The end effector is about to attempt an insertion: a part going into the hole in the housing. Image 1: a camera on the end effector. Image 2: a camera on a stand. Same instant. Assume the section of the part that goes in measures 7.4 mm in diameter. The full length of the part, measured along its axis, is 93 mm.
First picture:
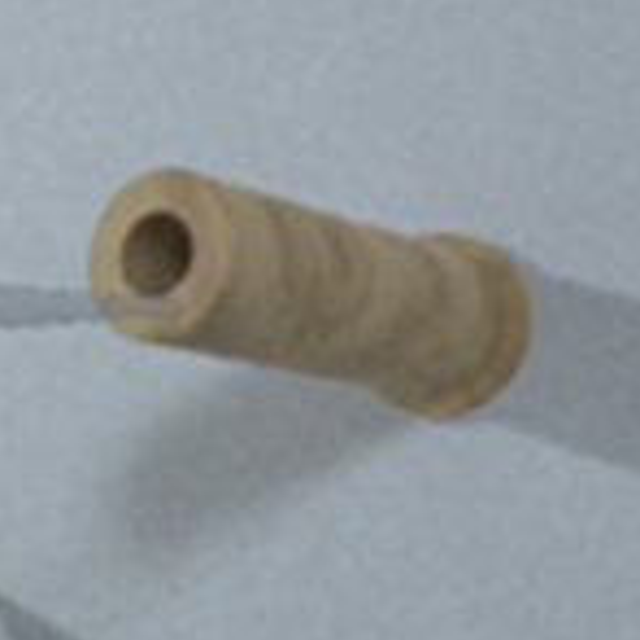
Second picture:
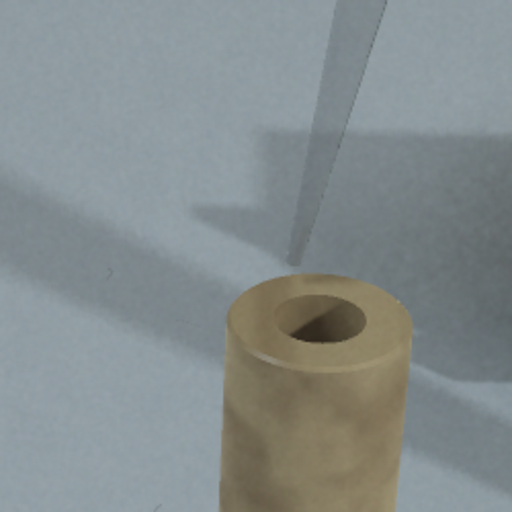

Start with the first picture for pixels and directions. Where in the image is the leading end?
(180, 307)
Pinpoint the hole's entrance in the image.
(156, 254)
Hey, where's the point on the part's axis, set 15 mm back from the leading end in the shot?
(63, 307)
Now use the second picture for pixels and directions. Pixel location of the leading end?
(293, 262)
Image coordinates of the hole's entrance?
(319, 318)
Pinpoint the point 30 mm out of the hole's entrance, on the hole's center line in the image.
(339, 24)
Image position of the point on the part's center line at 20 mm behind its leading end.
(343, 71)
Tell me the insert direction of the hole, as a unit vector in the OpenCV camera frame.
[-0.01, 0.81, 0.58]
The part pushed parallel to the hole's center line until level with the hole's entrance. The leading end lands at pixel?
(292, 280)
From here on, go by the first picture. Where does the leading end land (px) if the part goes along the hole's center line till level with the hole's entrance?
(192, 310)
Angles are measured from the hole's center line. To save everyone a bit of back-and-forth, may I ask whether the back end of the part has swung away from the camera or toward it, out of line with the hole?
Away
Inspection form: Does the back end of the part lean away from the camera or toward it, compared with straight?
The back end leans 7° away from the camera.
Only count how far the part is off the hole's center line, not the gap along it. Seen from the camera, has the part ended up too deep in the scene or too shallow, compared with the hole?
Too shallow
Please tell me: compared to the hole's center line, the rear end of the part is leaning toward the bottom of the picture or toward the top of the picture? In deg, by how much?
Down, 9°
